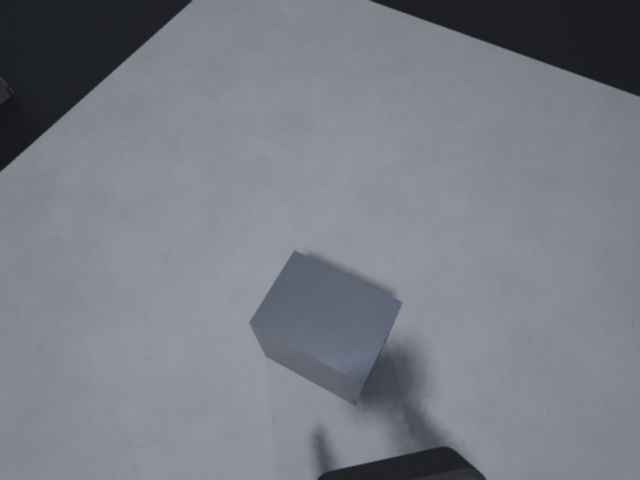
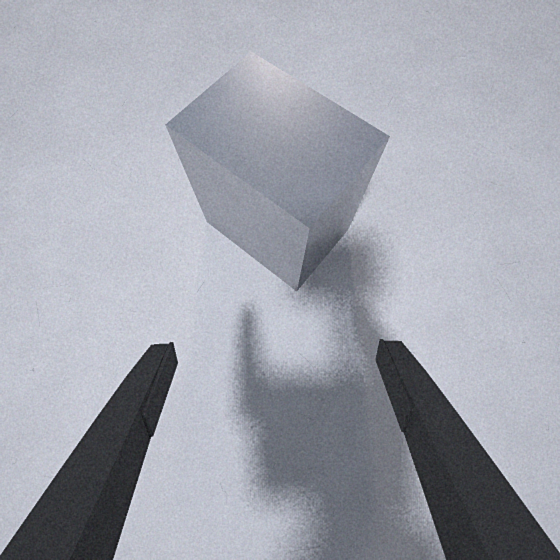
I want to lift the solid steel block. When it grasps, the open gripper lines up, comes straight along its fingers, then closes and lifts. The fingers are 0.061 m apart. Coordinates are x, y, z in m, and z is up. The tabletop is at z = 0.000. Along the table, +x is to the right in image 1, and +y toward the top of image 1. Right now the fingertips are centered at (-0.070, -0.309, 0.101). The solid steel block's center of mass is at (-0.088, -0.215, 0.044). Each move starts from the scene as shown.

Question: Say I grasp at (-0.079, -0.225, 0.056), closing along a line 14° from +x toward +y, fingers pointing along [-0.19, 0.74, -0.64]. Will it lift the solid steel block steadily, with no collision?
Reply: No

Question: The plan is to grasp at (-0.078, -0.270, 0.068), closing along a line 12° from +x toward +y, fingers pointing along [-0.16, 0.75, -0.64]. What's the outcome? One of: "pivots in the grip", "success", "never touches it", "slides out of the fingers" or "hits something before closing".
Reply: never touches it

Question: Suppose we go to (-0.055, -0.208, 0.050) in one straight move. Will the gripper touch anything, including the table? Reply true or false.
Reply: true

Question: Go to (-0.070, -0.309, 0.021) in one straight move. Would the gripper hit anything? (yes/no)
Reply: no

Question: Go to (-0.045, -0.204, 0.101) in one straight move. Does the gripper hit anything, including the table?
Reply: No
